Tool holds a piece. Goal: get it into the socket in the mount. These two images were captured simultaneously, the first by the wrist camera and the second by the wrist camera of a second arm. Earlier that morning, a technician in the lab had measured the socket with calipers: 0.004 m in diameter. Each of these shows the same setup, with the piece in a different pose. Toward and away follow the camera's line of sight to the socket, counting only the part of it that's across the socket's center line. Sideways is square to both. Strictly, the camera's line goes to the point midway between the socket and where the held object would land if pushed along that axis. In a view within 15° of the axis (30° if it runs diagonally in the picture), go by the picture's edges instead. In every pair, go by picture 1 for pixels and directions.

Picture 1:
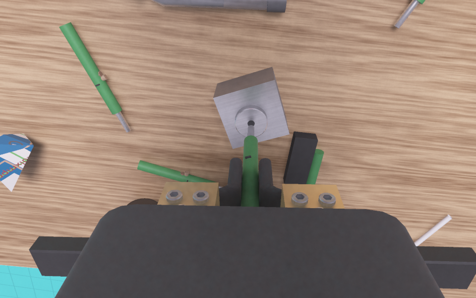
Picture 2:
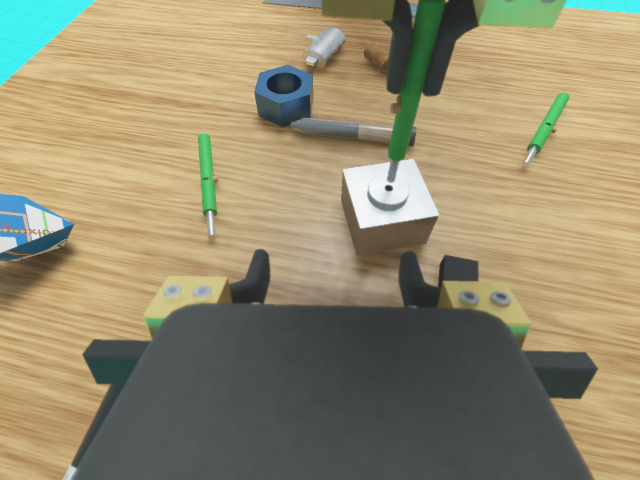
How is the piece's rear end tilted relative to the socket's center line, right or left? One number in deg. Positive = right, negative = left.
0.0
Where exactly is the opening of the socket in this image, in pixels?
(251, 123)
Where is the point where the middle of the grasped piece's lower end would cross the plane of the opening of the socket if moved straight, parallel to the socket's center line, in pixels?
(251, 123)
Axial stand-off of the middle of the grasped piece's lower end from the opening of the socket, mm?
5 mm

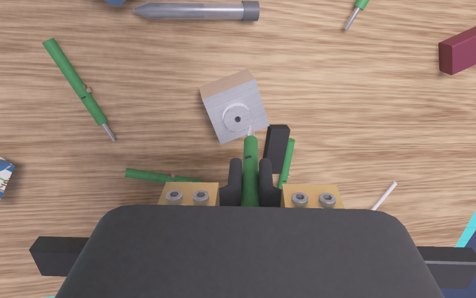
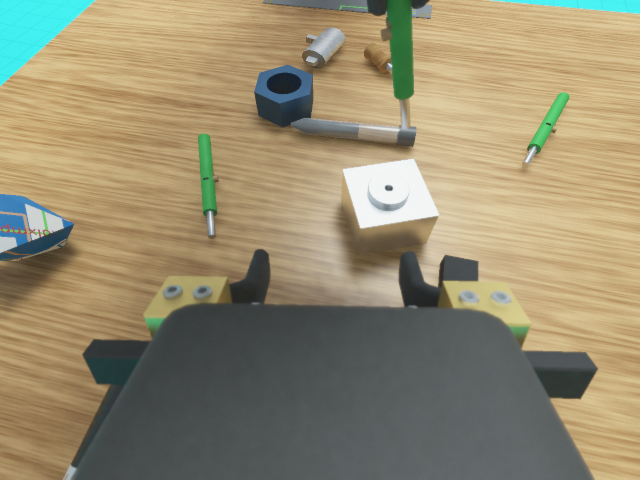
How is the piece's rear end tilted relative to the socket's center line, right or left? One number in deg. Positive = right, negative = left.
-12.6
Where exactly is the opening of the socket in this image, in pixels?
(237, 119)
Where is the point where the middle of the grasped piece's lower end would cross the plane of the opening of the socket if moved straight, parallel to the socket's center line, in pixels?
(240, 108)
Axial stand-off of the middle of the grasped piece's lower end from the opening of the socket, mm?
27 mm
